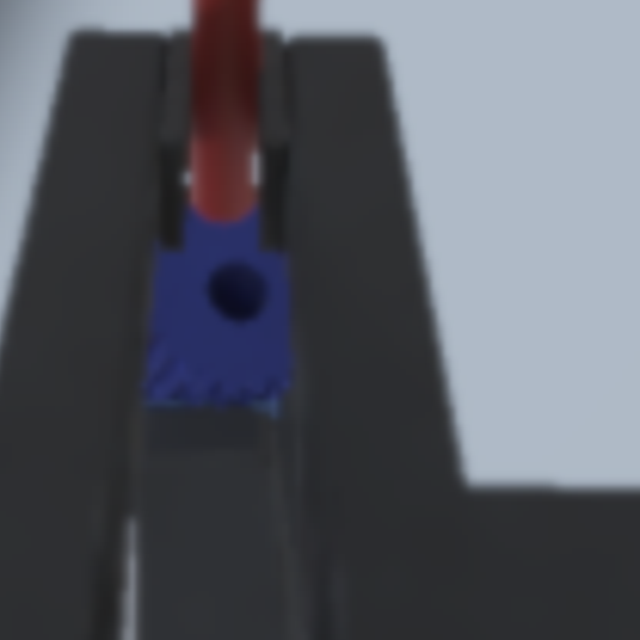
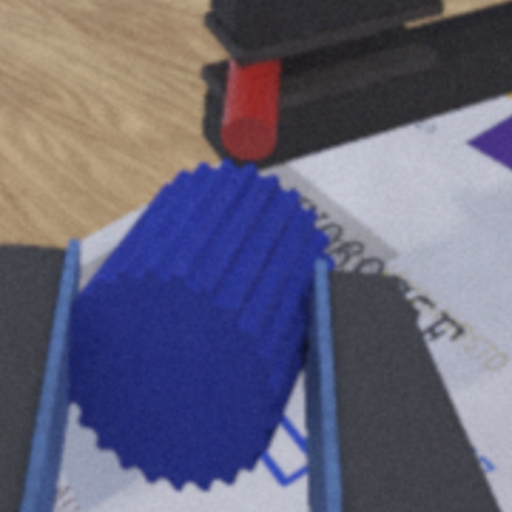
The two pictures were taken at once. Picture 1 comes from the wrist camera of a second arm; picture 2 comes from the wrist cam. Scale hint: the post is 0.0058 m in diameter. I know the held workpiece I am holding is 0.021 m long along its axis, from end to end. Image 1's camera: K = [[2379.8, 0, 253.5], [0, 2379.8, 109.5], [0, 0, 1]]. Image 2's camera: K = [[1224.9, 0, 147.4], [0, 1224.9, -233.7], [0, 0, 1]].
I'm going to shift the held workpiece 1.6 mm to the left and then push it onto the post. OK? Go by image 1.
No. Tilt the held workpiece's rear end 13° to the right and 14° toward the viewer, pivoting on its leading end. Then make that move, and guide it straight on.
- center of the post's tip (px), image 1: (223, 197)
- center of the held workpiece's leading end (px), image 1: (238, 291)
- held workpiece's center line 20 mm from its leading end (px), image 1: (191, 354)
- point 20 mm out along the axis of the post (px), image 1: (220, 319)
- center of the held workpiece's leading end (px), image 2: (238, 254)
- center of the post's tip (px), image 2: (248, 138)
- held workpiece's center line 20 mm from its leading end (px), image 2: (166, 377)
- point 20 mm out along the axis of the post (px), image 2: (235, 281)
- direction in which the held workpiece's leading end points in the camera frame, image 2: [0.36, -0.14, 0.92]
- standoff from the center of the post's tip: 15.1 mm
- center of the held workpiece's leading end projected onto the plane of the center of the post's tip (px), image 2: (247, 150)
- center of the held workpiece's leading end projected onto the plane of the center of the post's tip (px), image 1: (241, 197)

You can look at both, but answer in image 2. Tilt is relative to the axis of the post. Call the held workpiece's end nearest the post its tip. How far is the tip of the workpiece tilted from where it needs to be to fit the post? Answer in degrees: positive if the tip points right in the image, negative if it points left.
+14°

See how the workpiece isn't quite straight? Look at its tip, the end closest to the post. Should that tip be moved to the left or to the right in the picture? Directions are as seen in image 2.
Left
